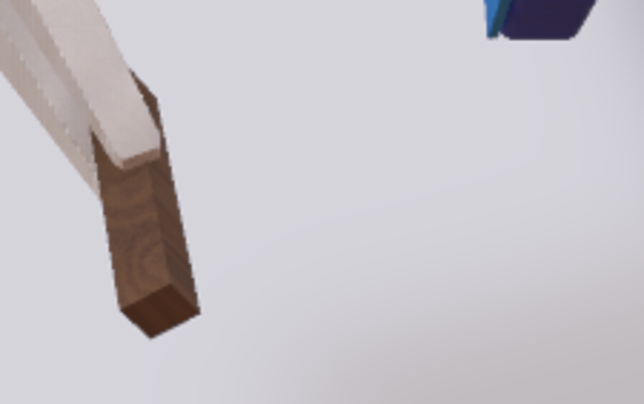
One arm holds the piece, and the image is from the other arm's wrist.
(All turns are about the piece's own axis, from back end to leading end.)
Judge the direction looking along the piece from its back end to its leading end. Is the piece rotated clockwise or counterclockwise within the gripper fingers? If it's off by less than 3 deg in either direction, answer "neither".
clockwise
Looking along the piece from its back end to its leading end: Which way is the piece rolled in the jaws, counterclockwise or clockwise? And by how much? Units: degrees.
28 deg clockwise
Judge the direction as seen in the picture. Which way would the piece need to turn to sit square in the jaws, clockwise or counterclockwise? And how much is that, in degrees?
28 deg clockwise
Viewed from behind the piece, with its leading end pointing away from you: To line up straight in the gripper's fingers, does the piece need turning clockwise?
no
